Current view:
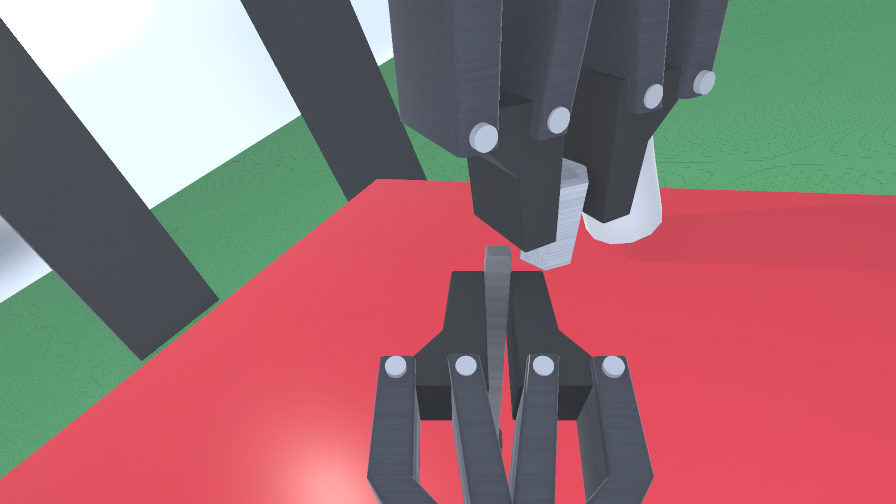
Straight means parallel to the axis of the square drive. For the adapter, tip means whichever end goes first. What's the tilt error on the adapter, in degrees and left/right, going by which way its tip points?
3° left
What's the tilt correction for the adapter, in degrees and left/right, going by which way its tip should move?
3° right
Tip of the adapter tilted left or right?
Left
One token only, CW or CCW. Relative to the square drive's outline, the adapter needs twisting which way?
CW
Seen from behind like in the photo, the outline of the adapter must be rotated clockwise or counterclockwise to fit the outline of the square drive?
clockwise
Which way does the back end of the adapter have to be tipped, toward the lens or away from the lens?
Away from the lens
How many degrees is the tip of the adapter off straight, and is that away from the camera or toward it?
9°, away from the camera
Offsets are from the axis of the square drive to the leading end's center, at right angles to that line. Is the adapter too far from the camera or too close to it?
Too close to the camera, by 1.8 mm.
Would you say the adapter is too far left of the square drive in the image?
No
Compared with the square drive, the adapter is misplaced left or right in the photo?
Right
